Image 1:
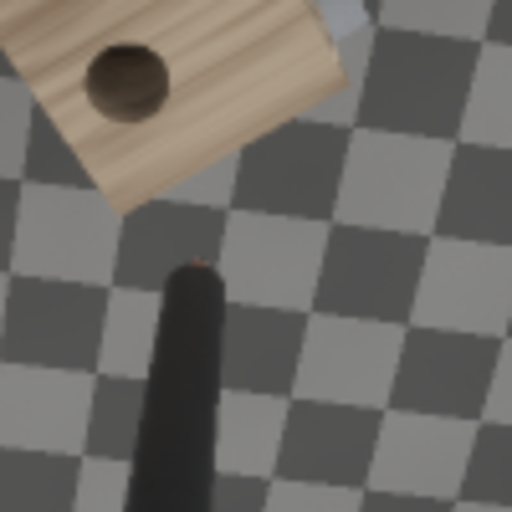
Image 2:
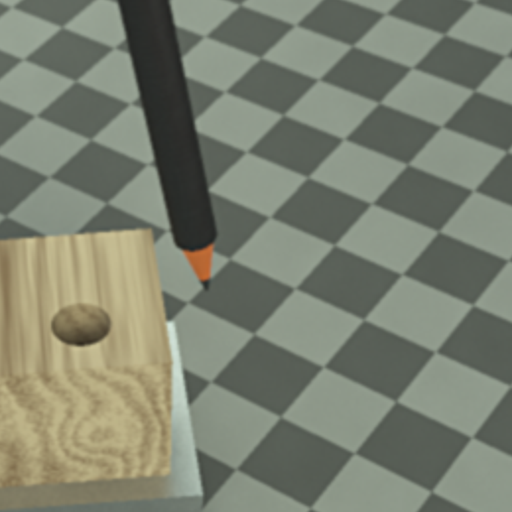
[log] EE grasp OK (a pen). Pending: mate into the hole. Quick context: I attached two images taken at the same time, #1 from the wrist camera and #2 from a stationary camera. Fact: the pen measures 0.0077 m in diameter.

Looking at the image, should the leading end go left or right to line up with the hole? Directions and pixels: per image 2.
Left
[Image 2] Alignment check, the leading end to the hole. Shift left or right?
Left
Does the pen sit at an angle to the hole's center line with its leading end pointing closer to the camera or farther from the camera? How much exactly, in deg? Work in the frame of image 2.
1 degree farther
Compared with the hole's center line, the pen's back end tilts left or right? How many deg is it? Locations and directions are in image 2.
10 degrees left
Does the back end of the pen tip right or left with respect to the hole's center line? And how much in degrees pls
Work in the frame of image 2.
10 degrees left
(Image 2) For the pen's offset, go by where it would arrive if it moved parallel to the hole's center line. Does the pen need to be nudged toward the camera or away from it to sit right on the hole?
Away from it
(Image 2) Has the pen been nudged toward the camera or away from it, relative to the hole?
Toward it
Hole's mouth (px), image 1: (127, 83)
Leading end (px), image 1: (198, 260)
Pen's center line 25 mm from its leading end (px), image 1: (190, 325)
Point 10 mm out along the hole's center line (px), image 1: (128, 111)
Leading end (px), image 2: (206, 288)
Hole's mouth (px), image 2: (81, 324)
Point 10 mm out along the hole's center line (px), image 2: (79, 285)
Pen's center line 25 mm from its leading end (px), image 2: (184, 186)
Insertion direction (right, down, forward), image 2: [0.07, 0.68, 0.73]
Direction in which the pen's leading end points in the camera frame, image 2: [0.25, 0.66, 0.71]
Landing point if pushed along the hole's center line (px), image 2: (205, 327)
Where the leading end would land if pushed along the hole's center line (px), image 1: (194, 227)
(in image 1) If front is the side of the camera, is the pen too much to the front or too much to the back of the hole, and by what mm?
Too much to the back, 21.6 mm.
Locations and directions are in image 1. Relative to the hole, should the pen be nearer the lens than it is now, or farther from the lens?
Nearer
